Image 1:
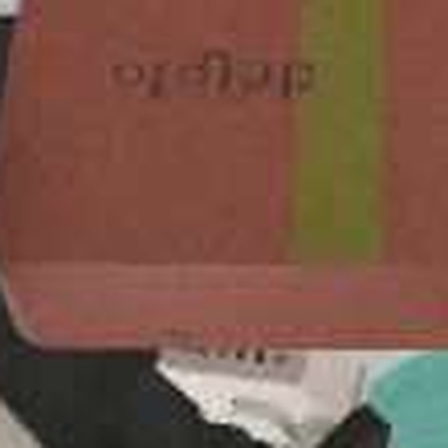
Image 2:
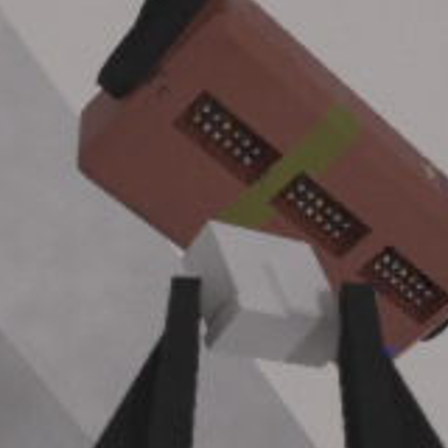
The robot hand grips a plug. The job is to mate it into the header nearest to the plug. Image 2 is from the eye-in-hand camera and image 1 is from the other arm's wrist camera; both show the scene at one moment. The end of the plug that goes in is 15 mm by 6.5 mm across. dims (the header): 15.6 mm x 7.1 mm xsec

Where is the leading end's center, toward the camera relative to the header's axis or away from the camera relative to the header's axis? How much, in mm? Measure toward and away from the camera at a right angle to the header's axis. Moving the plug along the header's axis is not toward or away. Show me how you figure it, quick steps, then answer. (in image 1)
Image 1: leading end at (234, 343), header at (211, 195)
Image 2: leading end at (245, 249), header at (227, 140)
Let g be the gap along the axis, d the offset away from image 1's camera, and s the offset to the right in image 1
s ≈ -0.2 mm
In image 1 it looks 13.8 mm out along the axis: 0.5 g - 0.87 d = 13.8
In image 2 it looks 13.2 mm out along the axis: 0.47 g + 0.36 d + 0.8 s = 13.2
Solving: g = 28.2 mm, d = 0.3 mm
=> 0.3 mm away

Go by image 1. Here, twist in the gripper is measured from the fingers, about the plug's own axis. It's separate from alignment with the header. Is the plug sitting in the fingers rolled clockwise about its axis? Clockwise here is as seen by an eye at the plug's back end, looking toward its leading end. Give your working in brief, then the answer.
Across its leading end, its midline runs from (224, 376) to (244, 310)
Square in the fingers, that would run from (210, 369) to (259, 317)
So it's rolled about 32° clockwise
=> Yes

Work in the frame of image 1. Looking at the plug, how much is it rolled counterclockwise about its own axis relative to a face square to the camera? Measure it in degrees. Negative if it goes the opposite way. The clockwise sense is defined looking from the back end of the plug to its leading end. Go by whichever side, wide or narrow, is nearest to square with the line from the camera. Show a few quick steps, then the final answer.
Across its leading end, its midline runs from (224, 376) to (244, 310)
Square to the camera, that would run from (210, 369) to (259, 316)
So it's rolled about 31° clockwise
=> -31

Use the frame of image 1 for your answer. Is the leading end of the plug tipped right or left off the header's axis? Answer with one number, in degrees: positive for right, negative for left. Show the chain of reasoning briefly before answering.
Leading end at (234, 343)
10 mm back along its center line: (275, 382)
If it were straight, that would be at (242, 385)
The difference has a component of 32.7 px right
At about 10.28 px/mm, that's 32.7 / 10.28 = 3.2 mm
Its back end leans asin(3.2 / 10) = 19° that way, so its leading end points left
=> -19

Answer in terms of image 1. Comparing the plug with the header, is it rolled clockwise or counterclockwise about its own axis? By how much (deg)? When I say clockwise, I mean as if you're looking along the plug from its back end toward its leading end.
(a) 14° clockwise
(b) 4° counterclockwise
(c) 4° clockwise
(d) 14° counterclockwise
d

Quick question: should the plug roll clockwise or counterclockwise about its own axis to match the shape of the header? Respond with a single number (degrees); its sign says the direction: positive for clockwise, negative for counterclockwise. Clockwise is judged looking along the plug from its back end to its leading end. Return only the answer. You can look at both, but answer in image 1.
14
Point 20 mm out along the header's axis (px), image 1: (230, 305)
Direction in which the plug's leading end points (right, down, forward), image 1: [-0.32, -0.58, -0.75]
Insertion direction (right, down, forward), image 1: [0.00, -0.63, -0.78]
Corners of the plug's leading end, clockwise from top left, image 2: (208, 218), (308, 242), (279, 277), (179, 256)
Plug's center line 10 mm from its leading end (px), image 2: (272, 312)
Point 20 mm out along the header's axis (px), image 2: (240, 214)
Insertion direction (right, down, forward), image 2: [-0.09, -0.50, 0.86]
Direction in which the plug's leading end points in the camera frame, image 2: [-0.30, -0.67, 0.68]
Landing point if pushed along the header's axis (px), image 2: (226, 139)
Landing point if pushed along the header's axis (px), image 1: (209, 194)
